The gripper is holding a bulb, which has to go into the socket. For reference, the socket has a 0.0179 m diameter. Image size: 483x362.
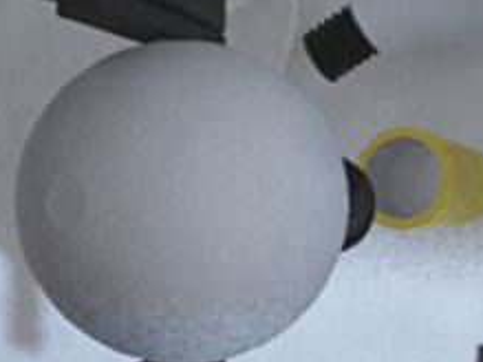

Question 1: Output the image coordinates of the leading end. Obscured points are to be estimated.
[332, 205]

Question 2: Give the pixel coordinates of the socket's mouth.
[401, 178]

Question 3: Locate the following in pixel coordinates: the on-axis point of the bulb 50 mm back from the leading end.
[119, 203]

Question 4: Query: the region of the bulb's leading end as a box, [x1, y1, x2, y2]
[292, 159, 374, 250]

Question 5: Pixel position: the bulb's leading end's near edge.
[374, 208]

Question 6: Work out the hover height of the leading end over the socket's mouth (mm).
35 mm

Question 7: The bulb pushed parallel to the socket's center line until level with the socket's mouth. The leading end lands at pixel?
[398, 205]

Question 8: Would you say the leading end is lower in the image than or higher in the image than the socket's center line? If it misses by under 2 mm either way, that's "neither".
Lower

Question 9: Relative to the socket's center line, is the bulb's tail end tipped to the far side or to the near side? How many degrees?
Far side, 1 degree

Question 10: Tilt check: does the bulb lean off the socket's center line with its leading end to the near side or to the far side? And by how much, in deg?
Near side, 1 degree
